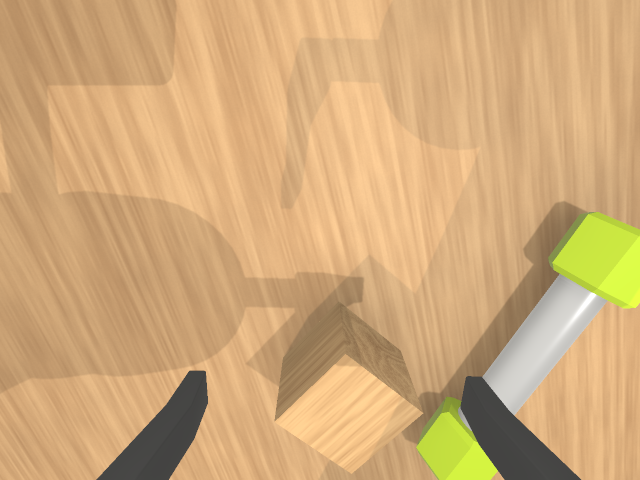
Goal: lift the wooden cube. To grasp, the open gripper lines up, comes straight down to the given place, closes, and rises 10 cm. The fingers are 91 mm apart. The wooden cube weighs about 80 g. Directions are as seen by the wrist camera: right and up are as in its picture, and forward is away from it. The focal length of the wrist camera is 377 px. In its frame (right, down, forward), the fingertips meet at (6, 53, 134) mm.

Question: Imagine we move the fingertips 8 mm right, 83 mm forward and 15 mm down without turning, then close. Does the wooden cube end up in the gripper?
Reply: Yes

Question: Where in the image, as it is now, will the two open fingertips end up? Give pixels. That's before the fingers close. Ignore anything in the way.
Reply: (264, 356) and (422, 360)

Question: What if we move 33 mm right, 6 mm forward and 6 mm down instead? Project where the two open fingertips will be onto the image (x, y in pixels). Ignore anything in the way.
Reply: (302, 396) and (546, 401)

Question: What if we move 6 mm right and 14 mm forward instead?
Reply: (232, 373) and (464, 378)

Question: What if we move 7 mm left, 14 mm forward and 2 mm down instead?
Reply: (200, 378) and (432, 383)

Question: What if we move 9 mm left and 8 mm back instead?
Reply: (173, 397) and (445, 402)
